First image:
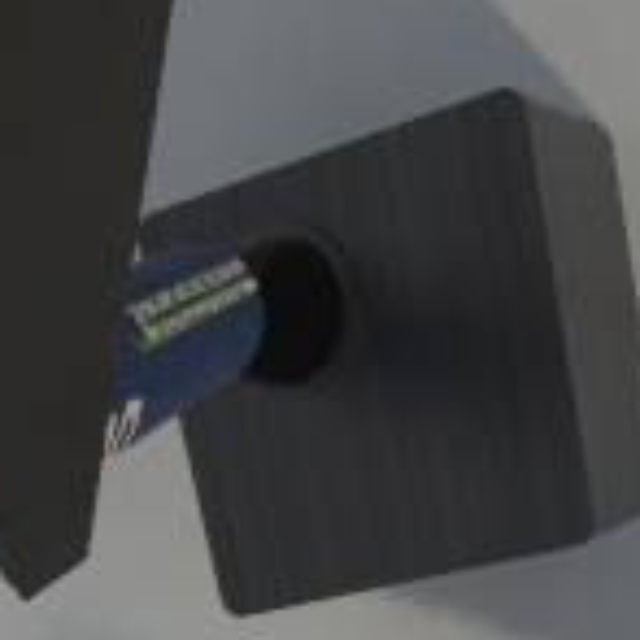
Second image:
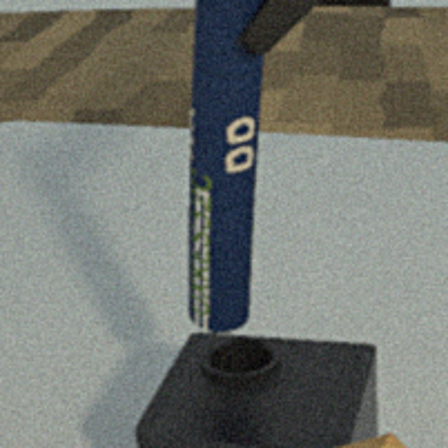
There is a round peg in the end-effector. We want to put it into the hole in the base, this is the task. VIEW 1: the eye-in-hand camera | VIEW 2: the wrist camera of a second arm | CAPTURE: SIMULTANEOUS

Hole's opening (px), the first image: (276, 312)
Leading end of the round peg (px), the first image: (199, 315)
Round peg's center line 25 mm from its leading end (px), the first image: (131, 351)
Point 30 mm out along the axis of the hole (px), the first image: (160, 312)
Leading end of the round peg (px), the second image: (219, 312)
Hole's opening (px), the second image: (239, 355)
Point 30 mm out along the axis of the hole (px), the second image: (231, 245)
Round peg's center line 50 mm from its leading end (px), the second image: (224, 135)
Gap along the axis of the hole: 11 mm
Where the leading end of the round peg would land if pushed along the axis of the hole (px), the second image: (222, 352)
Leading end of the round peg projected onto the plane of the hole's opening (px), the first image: (240, 315)
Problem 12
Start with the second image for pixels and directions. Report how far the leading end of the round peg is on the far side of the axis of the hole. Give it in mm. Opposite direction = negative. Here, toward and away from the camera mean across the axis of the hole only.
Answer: 2
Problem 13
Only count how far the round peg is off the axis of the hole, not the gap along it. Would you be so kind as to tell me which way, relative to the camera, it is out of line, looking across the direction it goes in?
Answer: Away from the camera
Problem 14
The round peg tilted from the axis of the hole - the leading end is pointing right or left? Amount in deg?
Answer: Left, 4 degrees
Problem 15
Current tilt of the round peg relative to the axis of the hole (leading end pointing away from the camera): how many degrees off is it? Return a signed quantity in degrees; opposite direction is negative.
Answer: 12
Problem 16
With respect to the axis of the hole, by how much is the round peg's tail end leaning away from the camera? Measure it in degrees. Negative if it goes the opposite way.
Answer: -12
